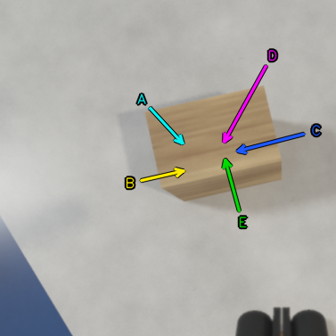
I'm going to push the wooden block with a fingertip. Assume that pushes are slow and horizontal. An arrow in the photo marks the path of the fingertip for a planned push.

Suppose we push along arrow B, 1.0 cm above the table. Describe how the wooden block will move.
It slides along with almost no turn.
